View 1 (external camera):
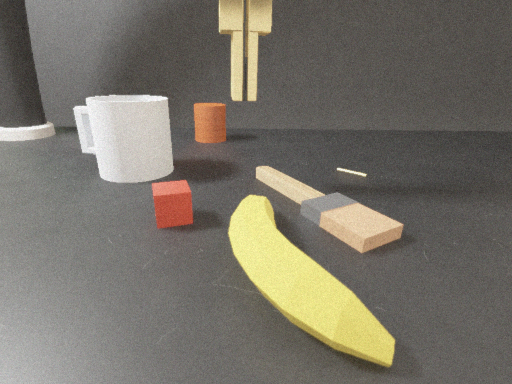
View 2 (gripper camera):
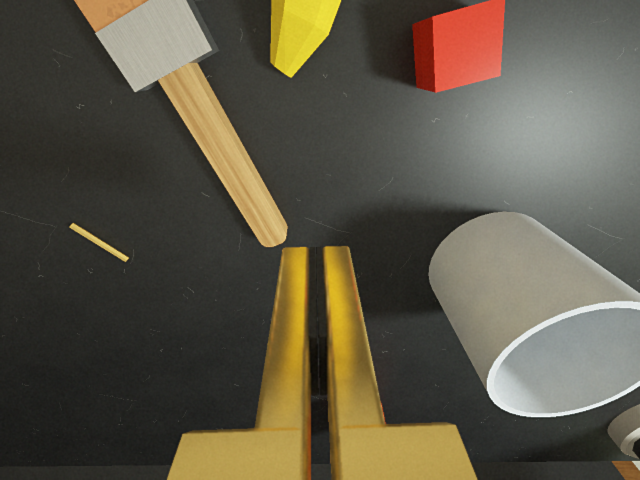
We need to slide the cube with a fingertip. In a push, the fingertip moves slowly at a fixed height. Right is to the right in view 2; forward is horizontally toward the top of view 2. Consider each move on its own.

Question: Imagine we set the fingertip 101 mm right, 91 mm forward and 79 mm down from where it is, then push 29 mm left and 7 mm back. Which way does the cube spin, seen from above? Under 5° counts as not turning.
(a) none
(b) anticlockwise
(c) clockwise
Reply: b

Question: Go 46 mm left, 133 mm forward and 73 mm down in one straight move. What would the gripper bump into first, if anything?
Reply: Nothing

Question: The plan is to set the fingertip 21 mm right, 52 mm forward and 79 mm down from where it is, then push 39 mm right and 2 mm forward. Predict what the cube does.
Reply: It slides, and turns counterclockwise by about 30° (seen from above).
